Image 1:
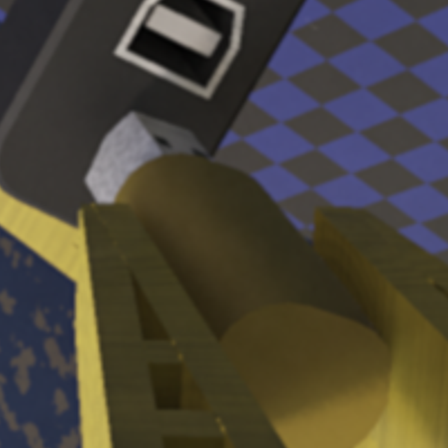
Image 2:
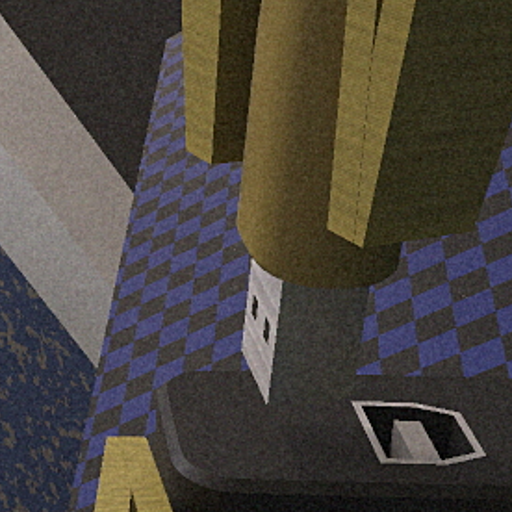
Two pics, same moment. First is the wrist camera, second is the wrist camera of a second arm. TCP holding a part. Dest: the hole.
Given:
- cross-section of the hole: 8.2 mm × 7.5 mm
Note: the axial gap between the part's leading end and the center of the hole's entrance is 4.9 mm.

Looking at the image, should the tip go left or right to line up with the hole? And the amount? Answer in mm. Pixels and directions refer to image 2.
Right, 9.9 mm
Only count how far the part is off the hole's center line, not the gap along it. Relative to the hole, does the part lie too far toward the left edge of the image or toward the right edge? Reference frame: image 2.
It lies too far toward the left edge.
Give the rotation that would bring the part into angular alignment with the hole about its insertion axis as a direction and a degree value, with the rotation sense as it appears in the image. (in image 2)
clockwise 5 deg
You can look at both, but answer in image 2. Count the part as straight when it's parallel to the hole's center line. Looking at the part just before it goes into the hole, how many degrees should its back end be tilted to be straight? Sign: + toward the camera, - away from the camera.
-4°
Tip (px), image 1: (143, 157)
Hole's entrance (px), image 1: (186, 33)
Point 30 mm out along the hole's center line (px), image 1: (292, 173)
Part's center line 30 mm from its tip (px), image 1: (270, 343)
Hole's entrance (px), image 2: (418, 432)
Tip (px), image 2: (297, 378)
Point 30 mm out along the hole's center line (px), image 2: (468, 86)
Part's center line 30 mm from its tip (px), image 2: (344, 30)
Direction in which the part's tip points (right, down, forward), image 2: [-0.01, 0.92, 0.40]
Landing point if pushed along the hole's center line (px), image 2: (292, 431)
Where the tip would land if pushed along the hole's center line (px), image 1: (130, 134)
